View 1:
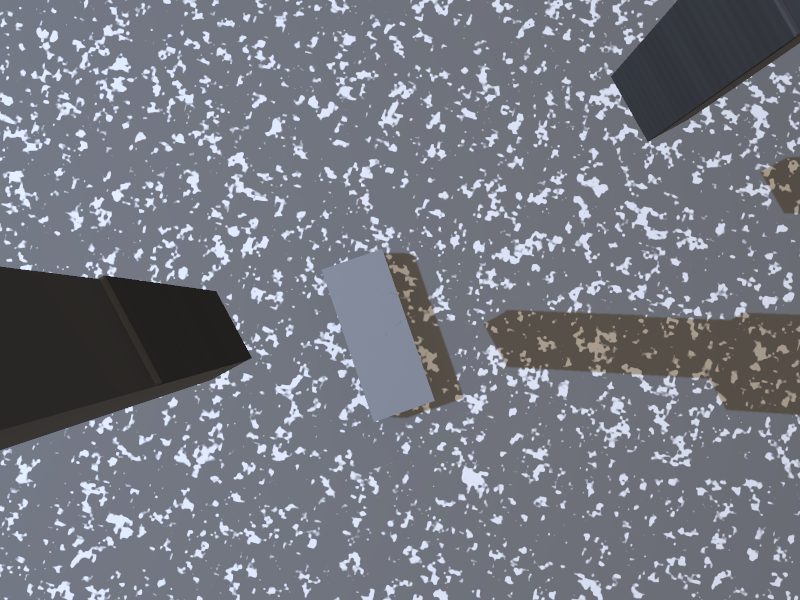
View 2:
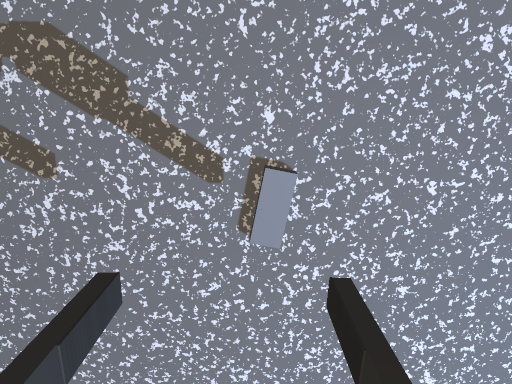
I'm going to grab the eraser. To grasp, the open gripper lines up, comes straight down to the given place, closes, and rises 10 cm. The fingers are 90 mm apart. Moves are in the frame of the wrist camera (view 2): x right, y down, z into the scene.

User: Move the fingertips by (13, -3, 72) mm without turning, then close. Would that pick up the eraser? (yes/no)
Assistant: no
